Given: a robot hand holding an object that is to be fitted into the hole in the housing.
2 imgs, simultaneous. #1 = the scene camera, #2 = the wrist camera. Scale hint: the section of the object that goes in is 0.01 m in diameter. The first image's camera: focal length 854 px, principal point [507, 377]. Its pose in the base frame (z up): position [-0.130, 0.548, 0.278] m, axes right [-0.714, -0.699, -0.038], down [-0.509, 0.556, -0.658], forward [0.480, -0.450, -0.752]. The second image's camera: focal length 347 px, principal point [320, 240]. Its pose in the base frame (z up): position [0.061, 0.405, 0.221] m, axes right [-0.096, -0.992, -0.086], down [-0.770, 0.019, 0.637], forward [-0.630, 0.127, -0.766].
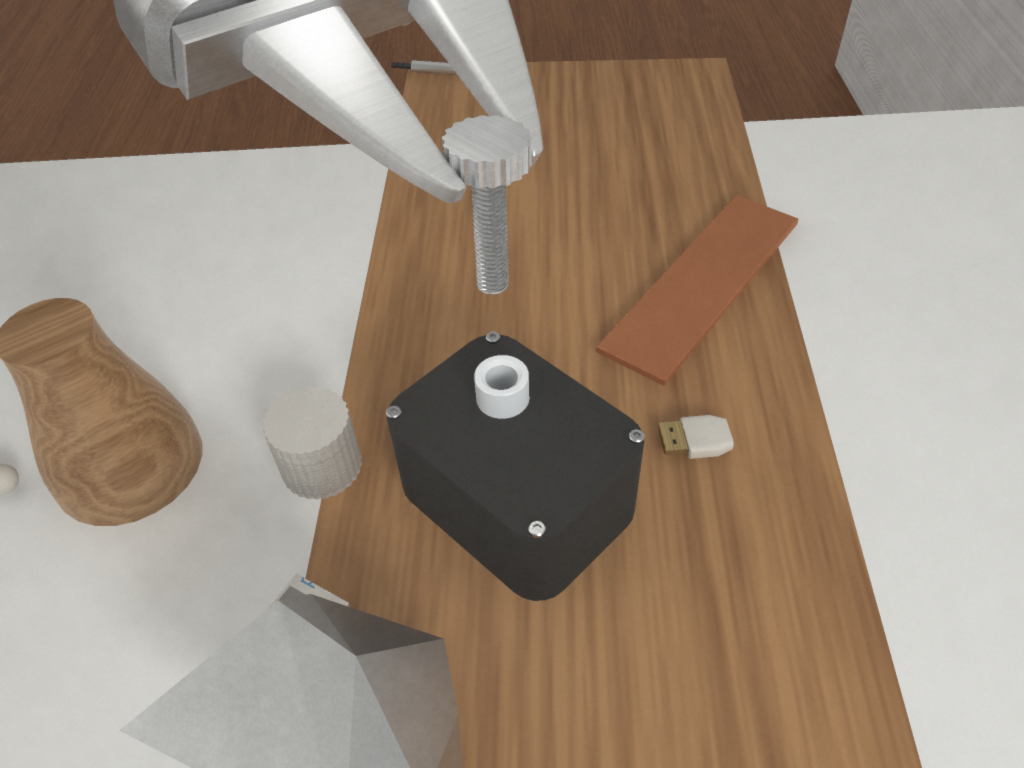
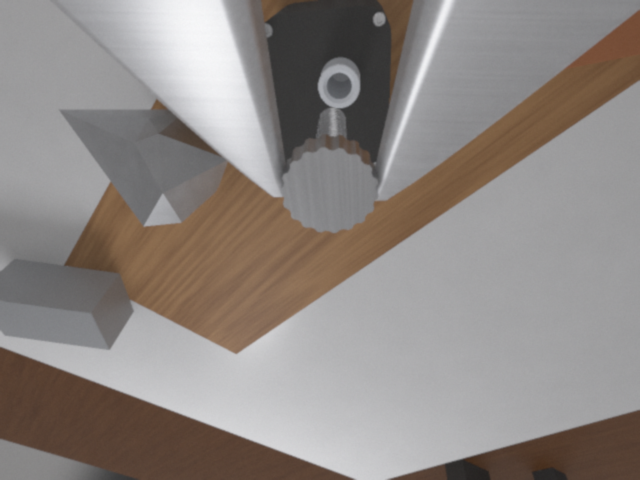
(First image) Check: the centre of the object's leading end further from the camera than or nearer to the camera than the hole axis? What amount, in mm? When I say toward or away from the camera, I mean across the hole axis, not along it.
0.0 mm

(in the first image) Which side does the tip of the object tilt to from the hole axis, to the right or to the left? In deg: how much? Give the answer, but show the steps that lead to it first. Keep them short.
Tip at [492, 285]
50 mm back along its center line: [486, 140]
If it were straight, that would be at [483, 146]
The difference has a component of 3.9 px to the right
At about 3.75 px/mm, that's 3.9 / 3.75 = 1.0 mm
Its back end leans asin(1.0 / 50) = 1° that way, so its tip points to the left
So: left, 1 deg

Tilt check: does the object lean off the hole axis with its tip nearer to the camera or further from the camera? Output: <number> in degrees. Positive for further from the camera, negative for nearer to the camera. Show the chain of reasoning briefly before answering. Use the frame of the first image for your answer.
If it were straight, the object would be seen about 47° from end-on
It's seen about 50° from end-on
Its back end leans 50 - 47 = 3° further from the camera, so its tip points nearer to the camera
So: -3

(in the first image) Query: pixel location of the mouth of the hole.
[501, 374]

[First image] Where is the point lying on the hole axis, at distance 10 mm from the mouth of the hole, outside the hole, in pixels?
[500, 355]

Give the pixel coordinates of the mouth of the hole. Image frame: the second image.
[339, 87]

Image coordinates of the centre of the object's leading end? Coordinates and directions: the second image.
[332, 120]

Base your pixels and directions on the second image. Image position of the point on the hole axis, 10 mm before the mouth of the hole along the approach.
[338, 94]

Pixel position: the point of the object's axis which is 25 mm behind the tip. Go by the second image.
[330, 149]

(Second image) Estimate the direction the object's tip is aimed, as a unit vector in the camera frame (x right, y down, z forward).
[0.04, -0.62, 0.78]

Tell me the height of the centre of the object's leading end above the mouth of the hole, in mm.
42.1 mm

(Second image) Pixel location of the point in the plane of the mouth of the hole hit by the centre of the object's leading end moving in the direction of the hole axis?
[337, 86]

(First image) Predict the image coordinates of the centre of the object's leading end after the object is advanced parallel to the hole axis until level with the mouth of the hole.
[498, 374]
